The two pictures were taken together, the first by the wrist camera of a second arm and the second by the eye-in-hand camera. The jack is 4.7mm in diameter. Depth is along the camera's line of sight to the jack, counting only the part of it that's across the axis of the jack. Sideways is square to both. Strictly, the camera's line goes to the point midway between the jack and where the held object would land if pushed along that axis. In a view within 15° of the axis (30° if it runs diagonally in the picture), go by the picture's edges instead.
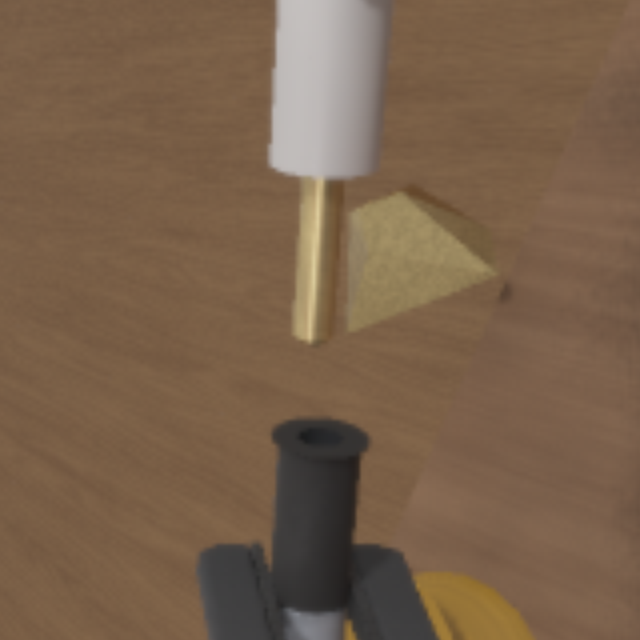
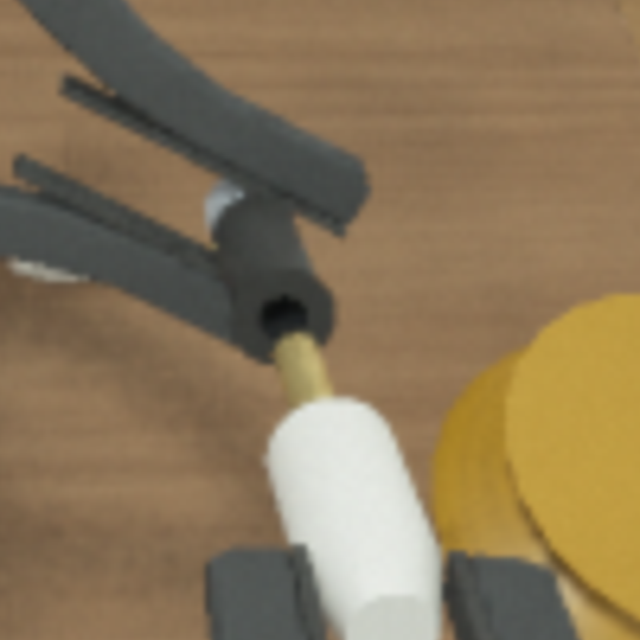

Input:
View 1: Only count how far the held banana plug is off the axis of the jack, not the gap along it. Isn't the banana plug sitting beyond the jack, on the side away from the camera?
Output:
No
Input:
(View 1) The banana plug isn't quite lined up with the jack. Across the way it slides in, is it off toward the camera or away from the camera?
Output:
toward
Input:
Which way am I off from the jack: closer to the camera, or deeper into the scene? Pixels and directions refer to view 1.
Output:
Closer to the camera.
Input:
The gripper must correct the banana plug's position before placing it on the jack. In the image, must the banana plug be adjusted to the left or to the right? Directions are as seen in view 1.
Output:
To the right
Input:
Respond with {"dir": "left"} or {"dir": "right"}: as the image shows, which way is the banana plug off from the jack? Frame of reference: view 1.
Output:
{"dir": "left"}
